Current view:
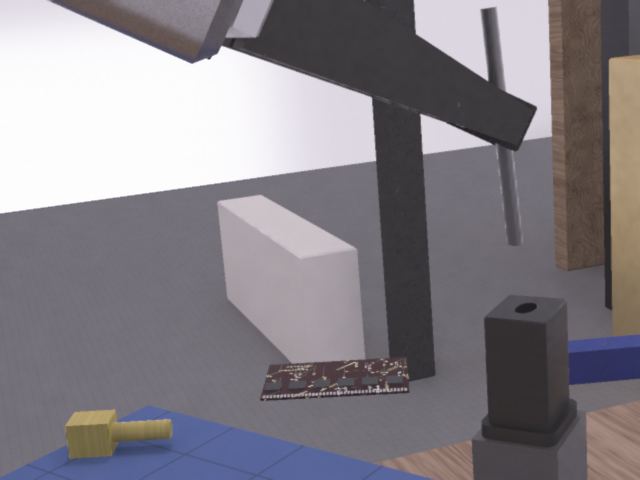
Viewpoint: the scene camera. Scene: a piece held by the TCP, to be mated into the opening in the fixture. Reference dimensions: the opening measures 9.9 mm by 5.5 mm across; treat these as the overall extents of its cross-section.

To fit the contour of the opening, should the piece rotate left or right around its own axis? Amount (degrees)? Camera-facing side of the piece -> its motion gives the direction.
left, 23°

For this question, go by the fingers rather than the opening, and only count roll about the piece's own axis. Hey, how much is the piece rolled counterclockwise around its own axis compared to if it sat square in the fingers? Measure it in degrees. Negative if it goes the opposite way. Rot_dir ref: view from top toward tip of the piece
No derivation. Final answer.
-16

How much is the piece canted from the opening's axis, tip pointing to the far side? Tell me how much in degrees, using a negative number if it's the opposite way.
0

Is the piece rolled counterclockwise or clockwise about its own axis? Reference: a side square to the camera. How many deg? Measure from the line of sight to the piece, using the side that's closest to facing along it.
counterclockwise, 3°

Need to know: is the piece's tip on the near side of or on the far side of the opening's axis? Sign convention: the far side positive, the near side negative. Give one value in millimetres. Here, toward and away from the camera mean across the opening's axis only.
-4.7

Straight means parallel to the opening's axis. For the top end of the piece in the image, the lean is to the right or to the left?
left

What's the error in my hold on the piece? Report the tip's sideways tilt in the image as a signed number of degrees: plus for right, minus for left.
4°

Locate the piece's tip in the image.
(515,242)

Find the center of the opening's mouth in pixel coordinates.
(525,307)

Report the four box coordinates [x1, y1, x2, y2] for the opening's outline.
[514, 302, 537, 313]

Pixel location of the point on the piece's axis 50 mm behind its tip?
(493,56)

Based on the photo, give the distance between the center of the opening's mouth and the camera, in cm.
29.1 cm

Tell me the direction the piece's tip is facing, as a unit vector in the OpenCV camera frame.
[0.15, 0.96, 0.22]

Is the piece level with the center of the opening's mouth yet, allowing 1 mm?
no

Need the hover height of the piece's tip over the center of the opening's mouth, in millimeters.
20.2 mm

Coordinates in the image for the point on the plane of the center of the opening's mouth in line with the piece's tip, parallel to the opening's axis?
(517,313)

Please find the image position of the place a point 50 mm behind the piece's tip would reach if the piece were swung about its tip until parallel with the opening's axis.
(508,55)
